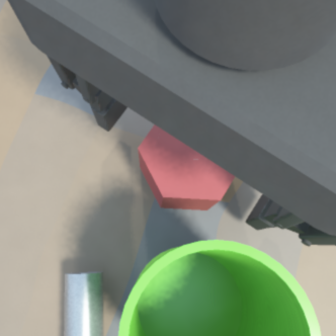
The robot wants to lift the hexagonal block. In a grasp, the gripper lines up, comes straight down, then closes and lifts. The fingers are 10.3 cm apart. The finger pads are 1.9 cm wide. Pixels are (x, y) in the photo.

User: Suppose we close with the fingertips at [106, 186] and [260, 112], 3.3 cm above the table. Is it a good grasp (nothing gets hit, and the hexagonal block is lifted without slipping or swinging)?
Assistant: Yes
